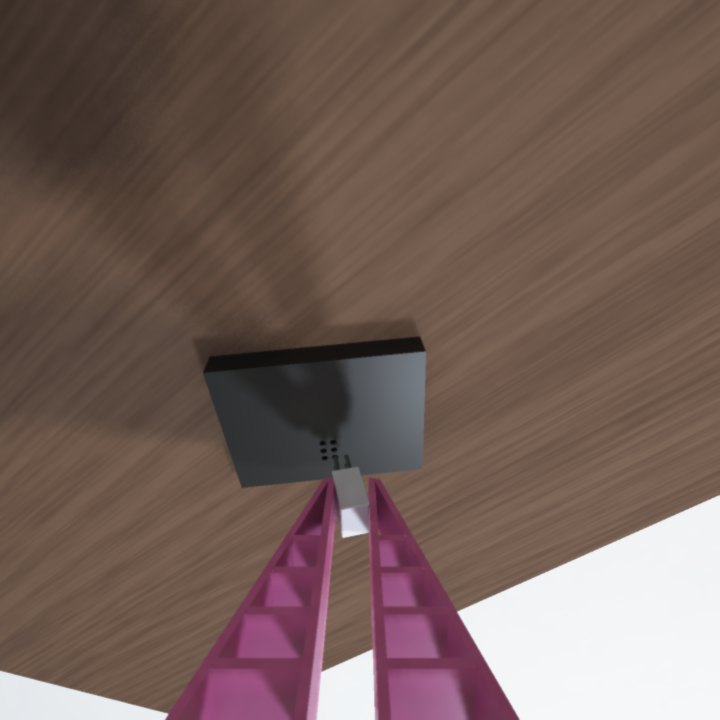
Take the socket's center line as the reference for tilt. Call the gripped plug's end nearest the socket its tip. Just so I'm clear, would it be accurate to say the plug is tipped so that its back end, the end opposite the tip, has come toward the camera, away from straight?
Yes
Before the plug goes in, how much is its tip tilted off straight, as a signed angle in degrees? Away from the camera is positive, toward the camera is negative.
+5.4°
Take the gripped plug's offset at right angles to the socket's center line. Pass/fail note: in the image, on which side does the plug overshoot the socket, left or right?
Right
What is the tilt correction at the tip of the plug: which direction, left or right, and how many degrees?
Right, 7.8°
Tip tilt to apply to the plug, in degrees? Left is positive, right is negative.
-7.8°
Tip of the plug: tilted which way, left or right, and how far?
7.8° to the left
